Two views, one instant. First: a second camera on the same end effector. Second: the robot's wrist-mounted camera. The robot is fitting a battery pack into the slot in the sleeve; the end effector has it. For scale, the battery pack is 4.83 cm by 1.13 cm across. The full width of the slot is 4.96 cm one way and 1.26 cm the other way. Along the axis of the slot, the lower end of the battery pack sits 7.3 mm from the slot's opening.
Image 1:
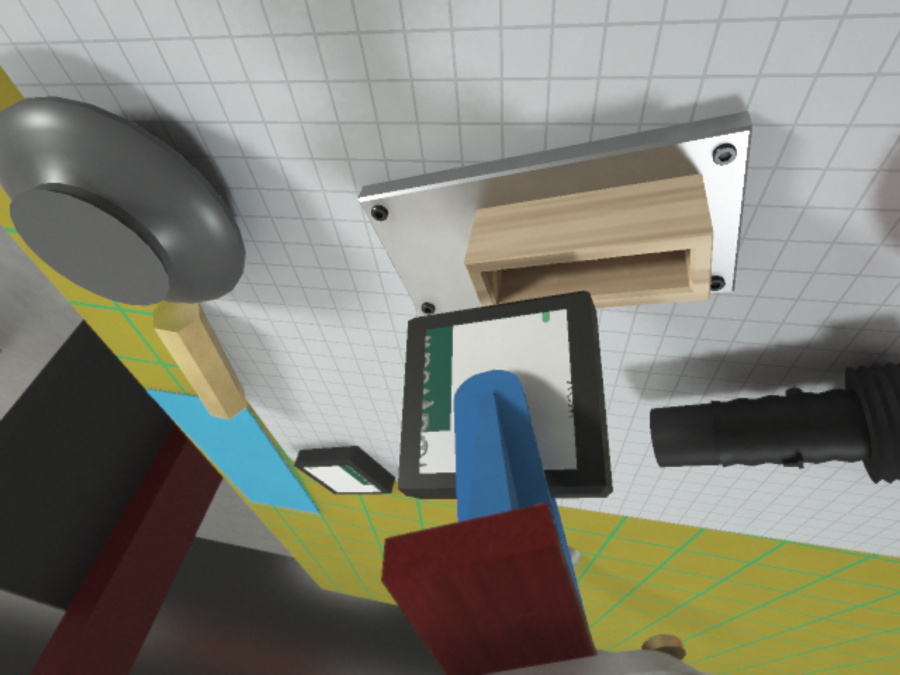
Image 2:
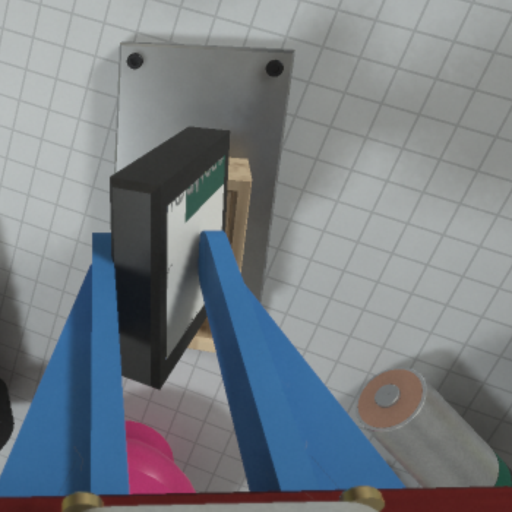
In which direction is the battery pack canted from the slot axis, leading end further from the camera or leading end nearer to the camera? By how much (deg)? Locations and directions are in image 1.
17° nearer
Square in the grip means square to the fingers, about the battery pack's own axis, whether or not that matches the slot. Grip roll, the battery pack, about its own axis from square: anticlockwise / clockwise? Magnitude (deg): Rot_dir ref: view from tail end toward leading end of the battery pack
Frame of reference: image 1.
1° anticlockwise
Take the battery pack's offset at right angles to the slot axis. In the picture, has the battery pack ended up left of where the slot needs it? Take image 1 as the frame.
Yes
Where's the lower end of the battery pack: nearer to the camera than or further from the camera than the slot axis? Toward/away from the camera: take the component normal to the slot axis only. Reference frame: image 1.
further
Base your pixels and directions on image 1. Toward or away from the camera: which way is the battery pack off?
Away from the camera
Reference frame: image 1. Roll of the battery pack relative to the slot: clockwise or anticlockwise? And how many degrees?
3° anticlockwise
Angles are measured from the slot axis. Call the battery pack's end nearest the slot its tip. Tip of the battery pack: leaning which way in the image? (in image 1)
Left
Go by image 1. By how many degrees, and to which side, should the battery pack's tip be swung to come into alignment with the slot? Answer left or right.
8 degrees, right
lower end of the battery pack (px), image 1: (499, 311)
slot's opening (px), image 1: (583, 281)
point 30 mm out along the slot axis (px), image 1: (579, 377)
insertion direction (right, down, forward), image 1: [0.20, -0.77, 0.60]
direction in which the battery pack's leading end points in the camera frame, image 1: [0.03, -0.93, 0.38]
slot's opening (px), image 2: (204, 268)
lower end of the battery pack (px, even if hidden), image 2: (208, 210)
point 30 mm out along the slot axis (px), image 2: (201, 322)
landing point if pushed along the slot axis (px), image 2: (208, 201)
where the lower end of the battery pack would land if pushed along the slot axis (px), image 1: (502, 291)
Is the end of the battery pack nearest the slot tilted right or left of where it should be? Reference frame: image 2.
right
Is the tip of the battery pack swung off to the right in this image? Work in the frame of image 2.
Yes.
